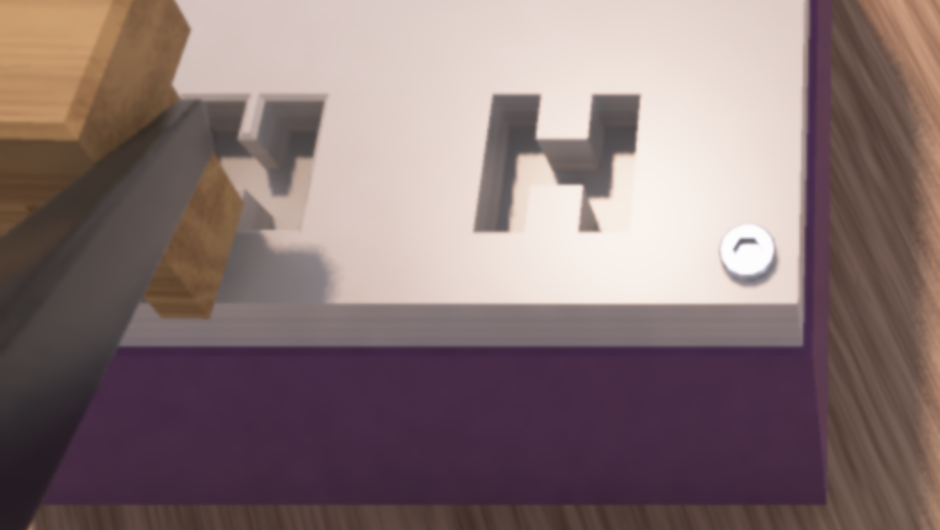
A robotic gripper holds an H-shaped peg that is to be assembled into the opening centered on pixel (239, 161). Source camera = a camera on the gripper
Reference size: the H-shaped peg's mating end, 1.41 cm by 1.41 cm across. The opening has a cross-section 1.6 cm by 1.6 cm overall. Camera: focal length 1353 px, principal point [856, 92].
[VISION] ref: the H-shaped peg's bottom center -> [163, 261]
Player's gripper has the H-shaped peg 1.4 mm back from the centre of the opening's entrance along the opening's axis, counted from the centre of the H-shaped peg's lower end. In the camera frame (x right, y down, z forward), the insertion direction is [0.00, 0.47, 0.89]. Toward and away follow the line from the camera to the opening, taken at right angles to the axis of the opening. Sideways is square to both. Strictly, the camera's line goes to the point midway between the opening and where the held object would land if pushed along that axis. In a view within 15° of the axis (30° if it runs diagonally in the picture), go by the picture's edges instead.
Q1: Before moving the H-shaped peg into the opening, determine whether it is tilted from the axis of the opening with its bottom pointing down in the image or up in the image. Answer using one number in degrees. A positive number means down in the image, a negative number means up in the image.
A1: 8

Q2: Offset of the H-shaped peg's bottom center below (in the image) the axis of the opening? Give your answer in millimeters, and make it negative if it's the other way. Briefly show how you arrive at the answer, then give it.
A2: Bottom at [163, 261], opening at [239, 161]
Gap along the axis ≈ 1.4 mm
Pushed straight in, it lands at [168, 265]
Its miss has a component of 124.8 px down in the image
Scale that way ≈ 9.72 px/mm
Offset = 124.8 / 9.72 = 12.8 mm
So: 12.8

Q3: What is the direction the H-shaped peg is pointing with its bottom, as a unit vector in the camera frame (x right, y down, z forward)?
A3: [-0.06, 0.58, 0.82]

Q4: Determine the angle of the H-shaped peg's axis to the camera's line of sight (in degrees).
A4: 36°

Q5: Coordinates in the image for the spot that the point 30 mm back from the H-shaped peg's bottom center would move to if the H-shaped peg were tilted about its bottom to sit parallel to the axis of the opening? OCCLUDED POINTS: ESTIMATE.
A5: [9, 140]

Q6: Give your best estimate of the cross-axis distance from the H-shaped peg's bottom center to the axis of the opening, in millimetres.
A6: 13.4 mm
